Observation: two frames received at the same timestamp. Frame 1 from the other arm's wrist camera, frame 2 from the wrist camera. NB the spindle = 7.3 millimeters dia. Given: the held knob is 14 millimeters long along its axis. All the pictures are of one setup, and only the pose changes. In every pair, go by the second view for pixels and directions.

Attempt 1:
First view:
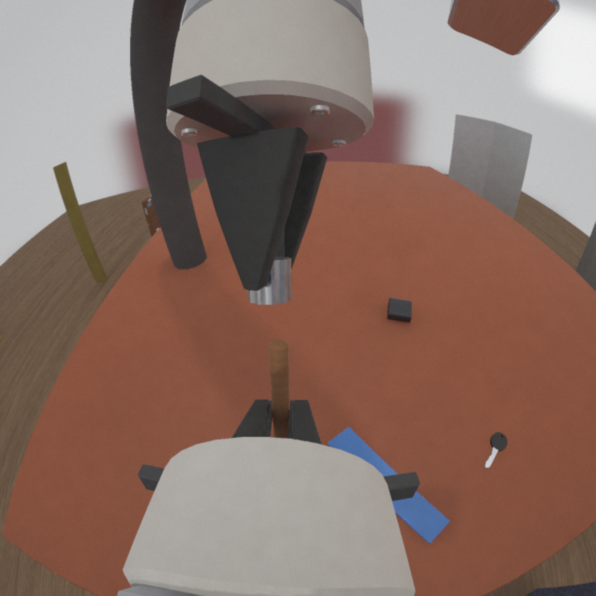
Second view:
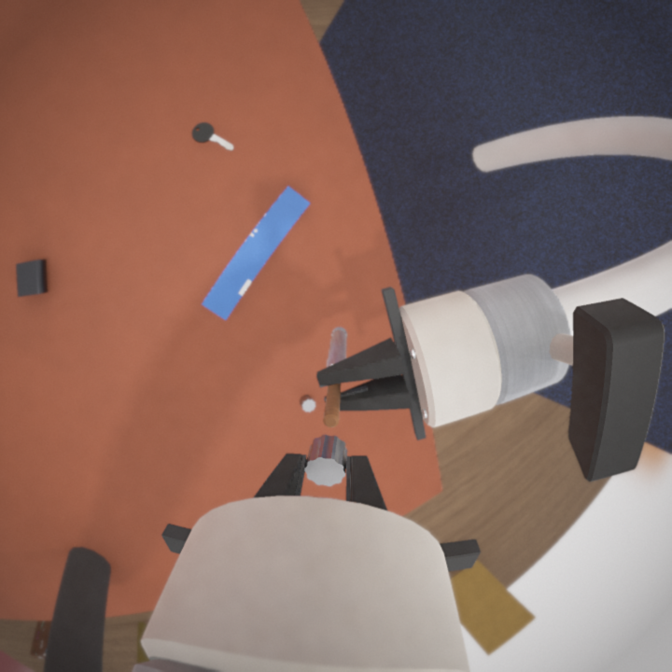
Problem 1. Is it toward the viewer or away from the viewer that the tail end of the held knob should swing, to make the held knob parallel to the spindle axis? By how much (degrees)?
Toward, 2 degrees
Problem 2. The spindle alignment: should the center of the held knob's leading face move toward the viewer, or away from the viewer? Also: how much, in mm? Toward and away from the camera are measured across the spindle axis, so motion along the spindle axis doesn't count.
Toward, 2.7 mm
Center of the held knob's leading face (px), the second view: (328, 449)
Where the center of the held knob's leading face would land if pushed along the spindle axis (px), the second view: (330, 427)

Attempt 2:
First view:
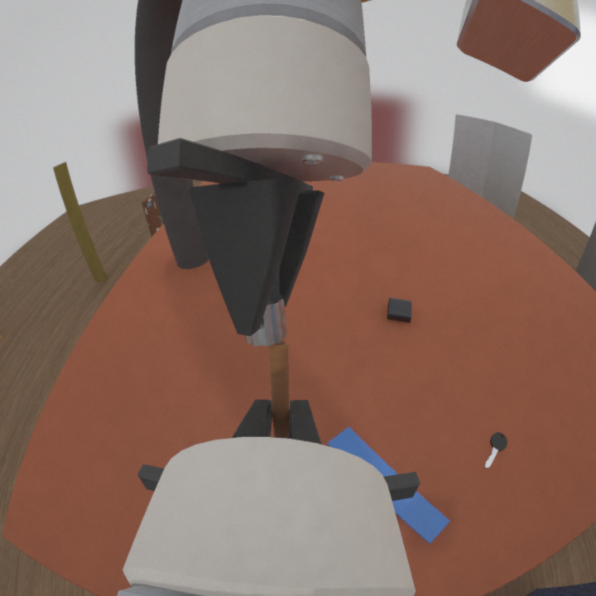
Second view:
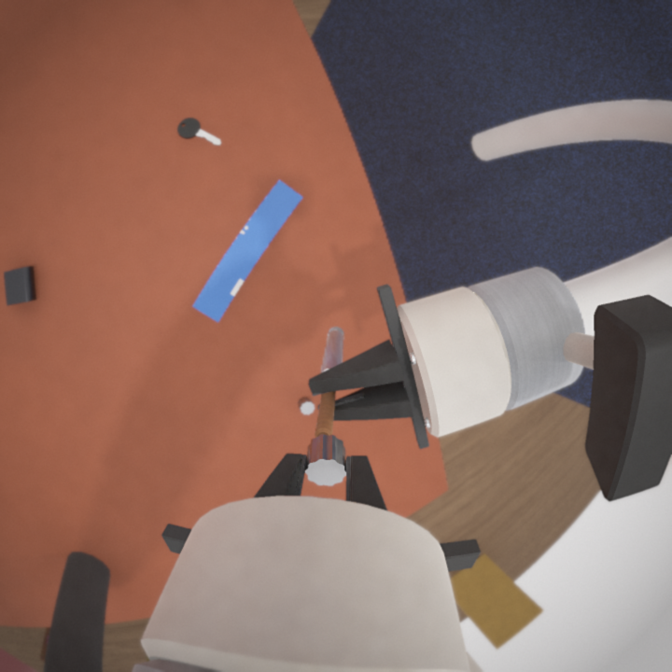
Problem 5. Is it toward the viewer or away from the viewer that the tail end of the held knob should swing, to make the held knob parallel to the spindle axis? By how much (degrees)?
Toward, 4 degrees
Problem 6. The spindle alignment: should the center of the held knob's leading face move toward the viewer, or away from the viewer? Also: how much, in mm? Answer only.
Toward, 4.0 mm
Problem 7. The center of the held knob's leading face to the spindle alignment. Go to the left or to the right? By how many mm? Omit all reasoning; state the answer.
Left, 1.9 mm
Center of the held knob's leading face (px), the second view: (326, 448)
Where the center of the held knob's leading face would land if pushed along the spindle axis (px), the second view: (326, 444)

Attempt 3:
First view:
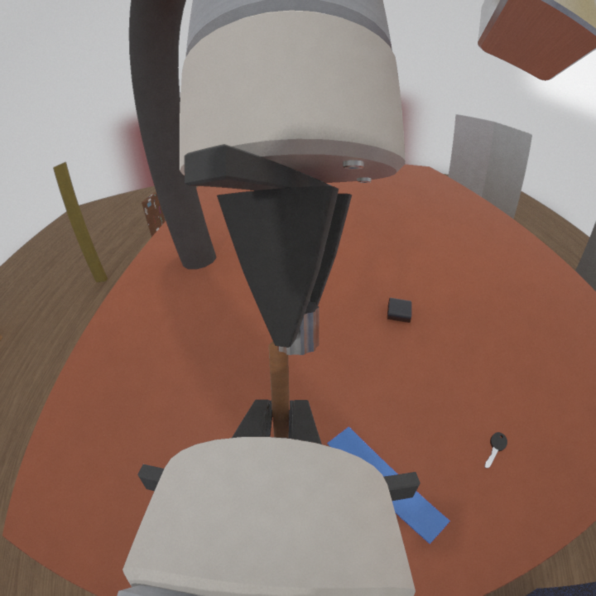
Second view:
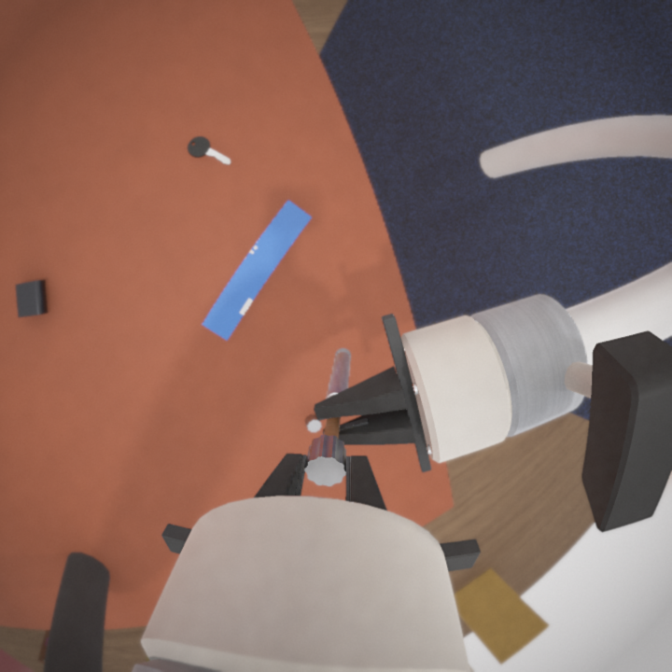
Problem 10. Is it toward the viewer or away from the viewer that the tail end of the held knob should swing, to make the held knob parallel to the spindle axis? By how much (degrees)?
Toward, 1 degree
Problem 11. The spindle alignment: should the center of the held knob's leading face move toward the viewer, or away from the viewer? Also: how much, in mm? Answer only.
Away, 7.6 mm
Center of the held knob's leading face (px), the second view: (327, 449)
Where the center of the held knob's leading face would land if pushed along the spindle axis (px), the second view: (327, 448)

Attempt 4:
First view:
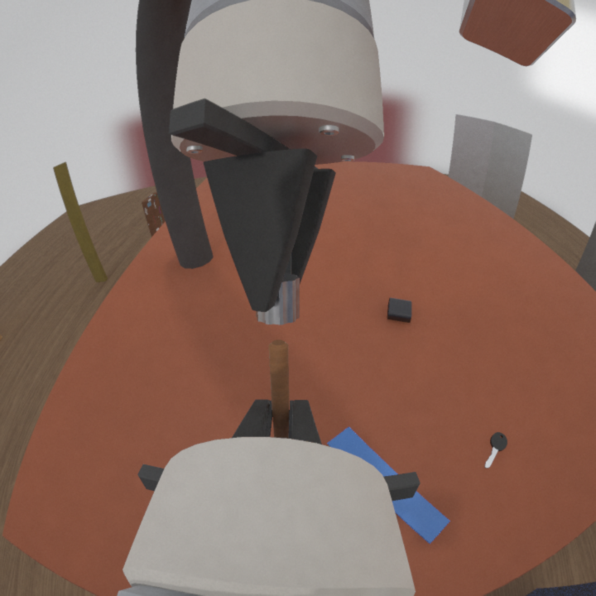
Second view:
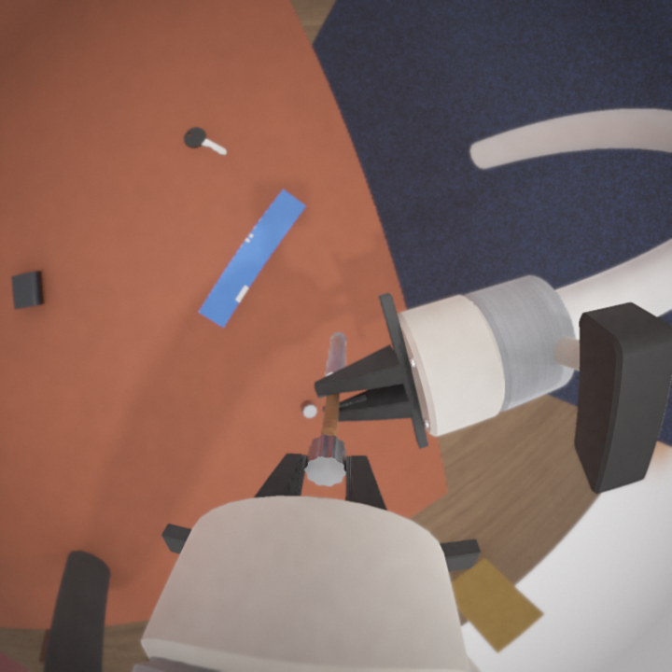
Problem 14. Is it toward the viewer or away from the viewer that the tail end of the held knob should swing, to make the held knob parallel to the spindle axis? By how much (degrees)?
0 degrees
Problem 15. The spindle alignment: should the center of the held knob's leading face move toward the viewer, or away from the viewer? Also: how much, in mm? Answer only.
0.0 mm
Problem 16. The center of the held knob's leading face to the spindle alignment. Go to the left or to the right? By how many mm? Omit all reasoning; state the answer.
0.0 mm
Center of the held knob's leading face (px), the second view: (327, 449)
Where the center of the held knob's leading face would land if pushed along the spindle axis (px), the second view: (329, 435)
